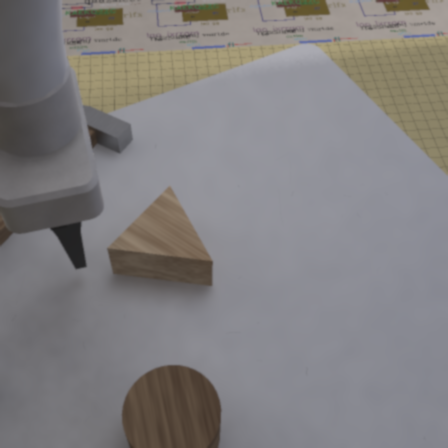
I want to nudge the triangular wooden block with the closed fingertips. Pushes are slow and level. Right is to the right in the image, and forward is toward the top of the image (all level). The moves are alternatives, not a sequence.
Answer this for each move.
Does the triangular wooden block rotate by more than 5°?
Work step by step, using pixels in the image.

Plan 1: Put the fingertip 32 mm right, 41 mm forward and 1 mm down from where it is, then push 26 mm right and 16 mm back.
Center of mass: (164, 243)
Path: (126, 224) to (155, 240)
Looking along the push, its line passes 1 mm left of the center of mass.
That leaves almost no lever to turn it.
Answer: No.

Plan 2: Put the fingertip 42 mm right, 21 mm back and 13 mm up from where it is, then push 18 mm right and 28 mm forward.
Center of mass: (164, 243)
Path: (129, 280) to (156, 250)
Looking along the push, its line passes 2 mm right of the center of mass.
That leaves almost no lever to turn it.
Answer: No.

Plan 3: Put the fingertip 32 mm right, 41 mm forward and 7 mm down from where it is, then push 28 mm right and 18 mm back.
Center of mass: (164, 243)
Path: (127, 228) to (158, 246)
Looking along the push, its line passes 1 mm left of the center of mass.
That leaves almost no lever to turn it.
Answer: No.

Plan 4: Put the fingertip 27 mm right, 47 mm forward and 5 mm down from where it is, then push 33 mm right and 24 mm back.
Center of mass: (164, 243)
Path: (121, 221) to (158, 245)
The line of the push goes through the center of mass.
That leaves almost no lever to turn it.
Answer: No.
